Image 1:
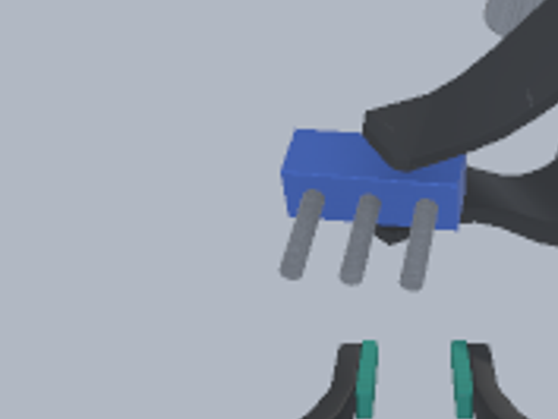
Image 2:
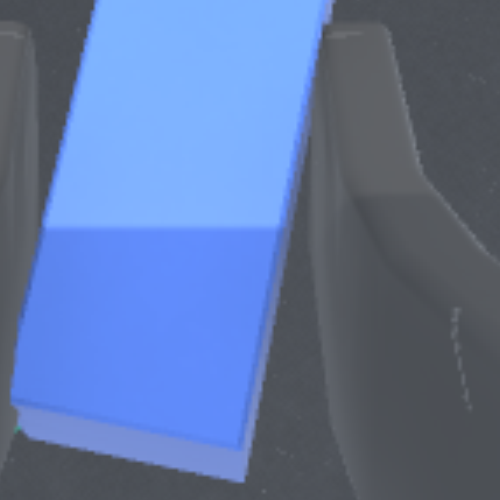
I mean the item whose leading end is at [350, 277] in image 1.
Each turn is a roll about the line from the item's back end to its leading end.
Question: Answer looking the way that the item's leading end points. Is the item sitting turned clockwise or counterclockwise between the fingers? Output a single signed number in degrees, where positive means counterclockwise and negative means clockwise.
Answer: -12
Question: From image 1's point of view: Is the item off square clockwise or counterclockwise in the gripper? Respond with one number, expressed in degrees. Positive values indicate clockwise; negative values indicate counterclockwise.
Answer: -12
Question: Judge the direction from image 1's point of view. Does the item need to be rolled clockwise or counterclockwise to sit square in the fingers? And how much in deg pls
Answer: 12° clockwise
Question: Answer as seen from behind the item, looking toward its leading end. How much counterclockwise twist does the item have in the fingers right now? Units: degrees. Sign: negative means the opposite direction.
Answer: -12
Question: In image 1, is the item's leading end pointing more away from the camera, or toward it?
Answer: toward
